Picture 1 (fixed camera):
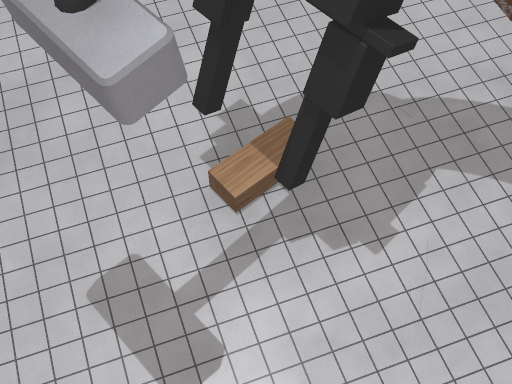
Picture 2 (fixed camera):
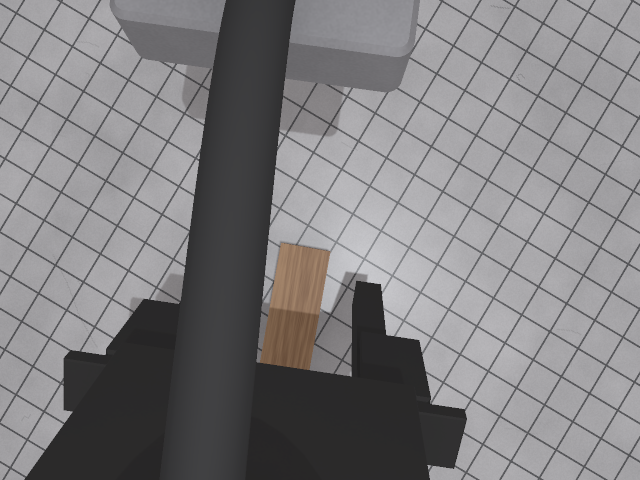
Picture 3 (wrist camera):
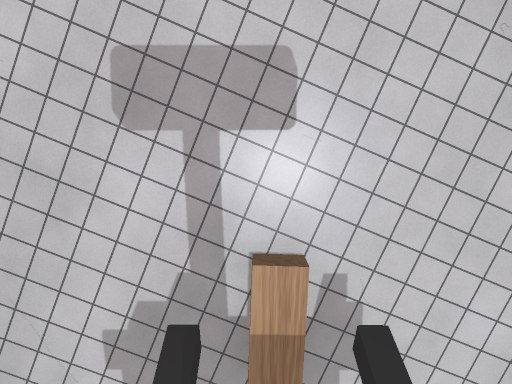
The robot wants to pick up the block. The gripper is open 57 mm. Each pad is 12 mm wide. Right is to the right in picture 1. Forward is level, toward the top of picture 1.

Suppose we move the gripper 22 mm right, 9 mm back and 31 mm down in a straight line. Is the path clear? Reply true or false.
false
